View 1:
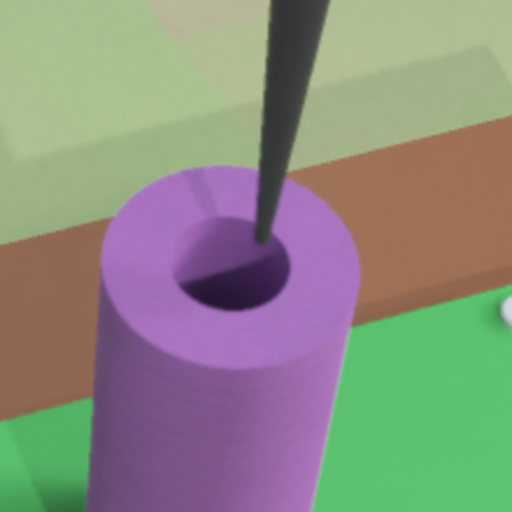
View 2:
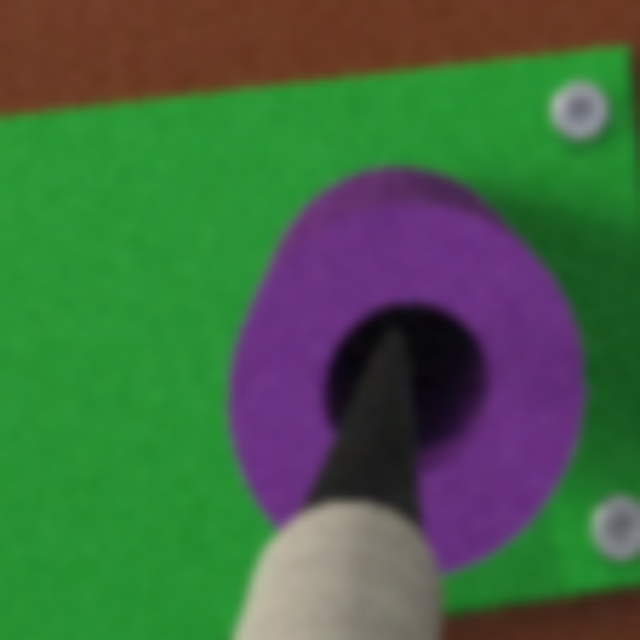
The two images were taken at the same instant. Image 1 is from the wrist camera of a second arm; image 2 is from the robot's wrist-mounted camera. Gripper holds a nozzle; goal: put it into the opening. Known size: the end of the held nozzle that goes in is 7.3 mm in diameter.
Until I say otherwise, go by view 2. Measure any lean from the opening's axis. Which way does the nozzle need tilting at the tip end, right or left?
Left
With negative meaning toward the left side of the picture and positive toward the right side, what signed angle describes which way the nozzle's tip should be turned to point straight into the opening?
-3°
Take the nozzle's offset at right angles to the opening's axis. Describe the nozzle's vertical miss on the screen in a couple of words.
Too far up
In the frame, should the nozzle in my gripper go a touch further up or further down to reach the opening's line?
down
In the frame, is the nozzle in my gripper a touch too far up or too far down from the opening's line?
up
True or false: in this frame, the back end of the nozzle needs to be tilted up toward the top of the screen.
True
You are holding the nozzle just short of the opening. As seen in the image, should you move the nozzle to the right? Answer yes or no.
Yes
